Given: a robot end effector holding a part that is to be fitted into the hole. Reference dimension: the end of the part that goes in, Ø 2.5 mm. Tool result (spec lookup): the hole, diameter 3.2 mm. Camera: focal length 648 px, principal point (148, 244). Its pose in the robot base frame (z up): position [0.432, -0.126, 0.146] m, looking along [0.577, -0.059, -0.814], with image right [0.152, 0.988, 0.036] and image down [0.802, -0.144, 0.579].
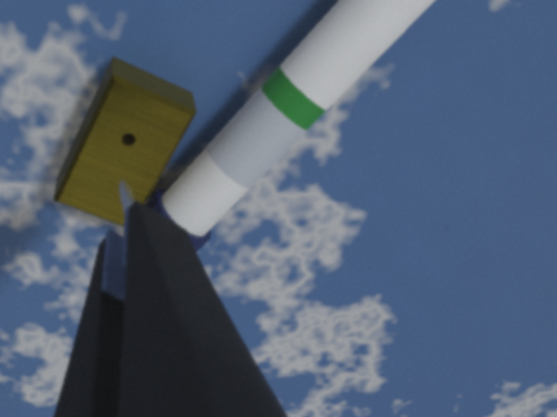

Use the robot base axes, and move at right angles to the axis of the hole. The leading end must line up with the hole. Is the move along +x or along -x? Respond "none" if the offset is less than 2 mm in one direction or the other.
none

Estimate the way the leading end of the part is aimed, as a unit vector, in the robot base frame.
[-0.09, -0.12, -0.99]

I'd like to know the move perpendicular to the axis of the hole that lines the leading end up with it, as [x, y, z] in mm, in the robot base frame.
[0.5, 1.5, 0.0]

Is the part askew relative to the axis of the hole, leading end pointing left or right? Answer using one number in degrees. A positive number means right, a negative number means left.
-7.6

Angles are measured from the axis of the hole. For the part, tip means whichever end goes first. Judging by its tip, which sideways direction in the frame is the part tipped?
Left

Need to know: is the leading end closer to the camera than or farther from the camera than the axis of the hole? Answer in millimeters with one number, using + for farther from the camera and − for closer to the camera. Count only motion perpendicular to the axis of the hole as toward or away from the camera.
-0.3

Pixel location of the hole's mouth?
(128, 139)

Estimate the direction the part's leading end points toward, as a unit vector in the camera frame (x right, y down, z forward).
[-0.17, -0.62, 0.76]

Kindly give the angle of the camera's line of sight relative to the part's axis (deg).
34.1°

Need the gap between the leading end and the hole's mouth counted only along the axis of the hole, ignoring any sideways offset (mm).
18.4 mm

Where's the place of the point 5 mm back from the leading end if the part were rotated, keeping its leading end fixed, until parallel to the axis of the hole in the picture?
(122, 191)

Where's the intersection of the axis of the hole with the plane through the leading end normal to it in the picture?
(129, 179)

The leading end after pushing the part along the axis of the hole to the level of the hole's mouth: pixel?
(121, 138)
